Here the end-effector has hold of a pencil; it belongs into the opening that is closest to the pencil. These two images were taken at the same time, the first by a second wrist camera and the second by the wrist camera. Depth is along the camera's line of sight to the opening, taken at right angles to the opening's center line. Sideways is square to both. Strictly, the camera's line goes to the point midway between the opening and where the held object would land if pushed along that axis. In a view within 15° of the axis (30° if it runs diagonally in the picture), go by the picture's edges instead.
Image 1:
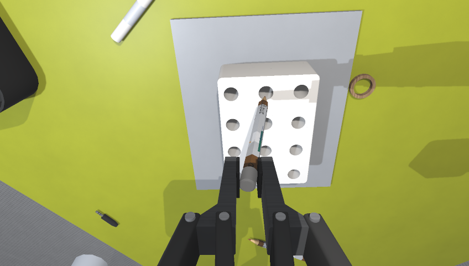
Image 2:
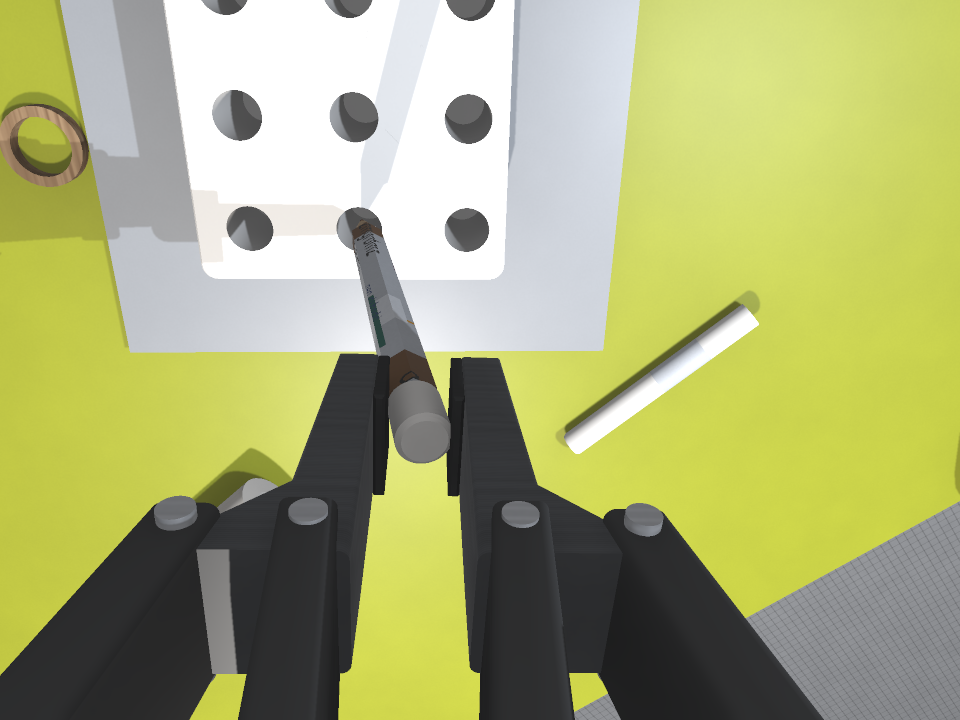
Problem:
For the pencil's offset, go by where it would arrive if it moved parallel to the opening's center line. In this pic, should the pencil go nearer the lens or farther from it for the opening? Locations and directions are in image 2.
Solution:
Farther
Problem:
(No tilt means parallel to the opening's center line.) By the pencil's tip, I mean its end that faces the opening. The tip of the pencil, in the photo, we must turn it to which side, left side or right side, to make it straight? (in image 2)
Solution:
right
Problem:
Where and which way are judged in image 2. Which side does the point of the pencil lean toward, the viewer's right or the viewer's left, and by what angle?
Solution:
The viewer's left, 9°
